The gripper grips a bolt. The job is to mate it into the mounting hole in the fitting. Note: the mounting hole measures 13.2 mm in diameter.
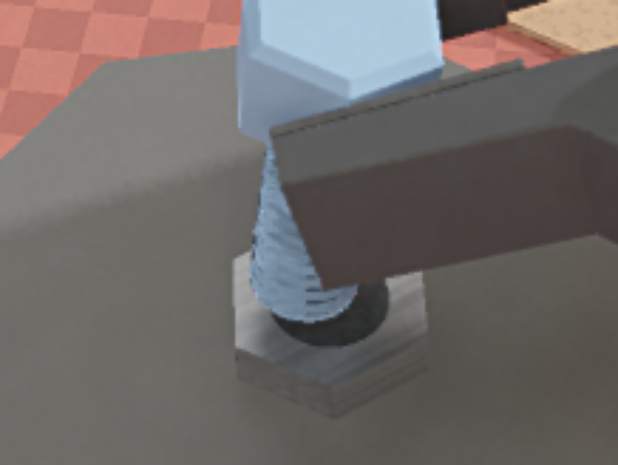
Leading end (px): [303, 282]
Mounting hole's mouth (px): [329, 298]
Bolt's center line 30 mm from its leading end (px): [334, 76]
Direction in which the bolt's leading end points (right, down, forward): [-0.12, 0.75, 0.65]
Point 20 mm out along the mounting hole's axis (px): [330, 176]
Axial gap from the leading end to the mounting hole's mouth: 4.1 mm
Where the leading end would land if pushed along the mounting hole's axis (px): [303, 306]
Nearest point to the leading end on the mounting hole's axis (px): [329, 274]
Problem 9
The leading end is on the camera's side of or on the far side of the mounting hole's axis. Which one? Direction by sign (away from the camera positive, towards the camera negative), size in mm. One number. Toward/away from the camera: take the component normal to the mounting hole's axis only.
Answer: -1.1
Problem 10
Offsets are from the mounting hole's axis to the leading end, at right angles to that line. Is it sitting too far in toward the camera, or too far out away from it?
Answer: Too far in toward the camera
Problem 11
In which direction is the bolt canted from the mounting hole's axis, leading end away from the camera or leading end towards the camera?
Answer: Towards
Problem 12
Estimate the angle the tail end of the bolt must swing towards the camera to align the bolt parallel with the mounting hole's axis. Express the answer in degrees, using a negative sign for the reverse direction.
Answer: 4
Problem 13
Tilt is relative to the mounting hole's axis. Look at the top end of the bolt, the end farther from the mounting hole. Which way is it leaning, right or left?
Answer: Right
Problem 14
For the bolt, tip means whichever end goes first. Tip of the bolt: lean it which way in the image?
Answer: Right
